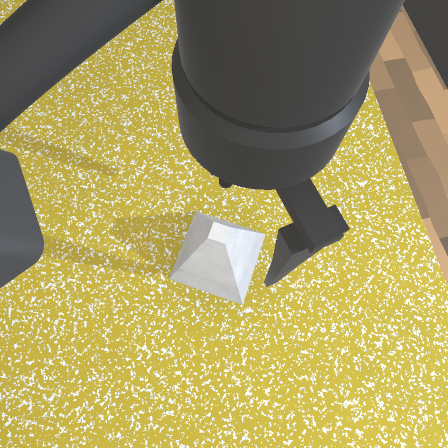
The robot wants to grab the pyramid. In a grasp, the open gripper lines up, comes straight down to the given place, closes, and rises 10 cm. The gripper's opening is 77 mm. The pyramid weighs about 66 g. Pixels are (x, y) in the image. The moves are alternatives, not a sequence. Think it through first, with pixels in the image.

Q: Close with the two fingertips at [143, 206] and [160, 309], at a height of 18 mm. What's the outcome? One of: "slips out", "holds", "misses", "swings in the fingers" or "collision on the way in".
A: Way in: clear.
Between the pads: nothing. They close 16 mm to the side of it.
Answer: misses

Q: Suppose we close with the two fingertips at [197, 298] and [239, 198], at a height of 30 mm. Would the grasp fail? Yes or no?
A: Way in: clear.
The fingers overlap it by 23 mm from their tips.
Width at the pads: 31 mm
Once gripped, the pads press on it about 25° from head-on.
Weight: about 66 g
Center of mass: [218, 249], 1 mm horizontally from the middle of where it's gripped
The pads can hold that.
Answer: No

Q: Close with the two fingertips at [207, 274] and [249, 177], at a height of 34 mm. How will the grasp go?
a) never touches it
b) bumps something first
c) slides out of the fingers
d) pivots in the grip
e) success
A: Way in: clear.
The fingers overlap it by 20 mm from their tips.
Width at the pads: 28 mm
Once gripped, the pads press on it about 25° from head-on.
Weight: about 66 g
Center of mass: [218, 249], 2 mm horizontally from the middle of where it's gripped
The pads can hold that.
Answer: e

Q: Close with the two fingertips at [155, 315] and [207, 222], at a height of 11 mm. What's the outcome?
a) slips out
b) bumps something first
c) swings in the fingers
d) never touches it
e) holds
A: Way in: a finger hits the pyramid at [211, 217].
Answer: b

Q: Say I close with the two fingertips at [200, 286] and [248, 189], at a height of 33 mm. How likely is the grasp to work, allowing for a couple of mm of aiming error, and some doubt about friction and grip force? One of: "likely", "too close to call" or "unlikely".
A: Way in: clear.
The fingers overlap it by 20 mm from their tips.
Width at the pads: 29 mm
Once gripped, the pads press on it about 25° from head-on.
Weight: about 66 g
Center of mass: [218, 249], 2 mm horizontally from the middle of where it's gripped
The pads can hold that.
Answer: likely

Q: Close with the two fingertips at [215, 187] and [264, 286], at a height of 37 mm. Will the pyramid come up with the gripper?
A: Way in: clear.
The fingers overlap it by 12 mm from their tips.
They meet a corner or a slope.
That's too steep for friction to hold.
Answer: No.
